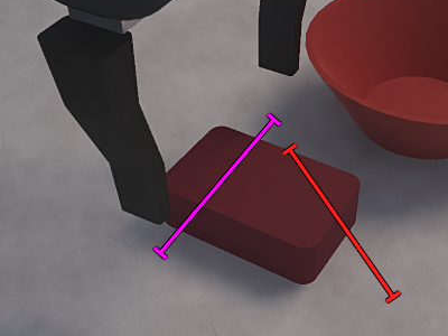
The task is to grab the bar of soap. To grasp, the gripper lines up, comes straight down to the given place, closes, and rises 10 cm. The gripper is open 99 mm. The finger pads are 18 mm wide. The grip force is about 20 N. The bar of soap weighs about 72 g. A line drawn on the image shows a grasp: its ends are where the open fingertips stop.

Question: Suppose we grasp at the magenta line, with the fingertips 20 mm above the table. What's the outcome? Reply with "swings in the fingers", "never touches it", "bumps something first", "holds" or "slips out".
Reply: holds
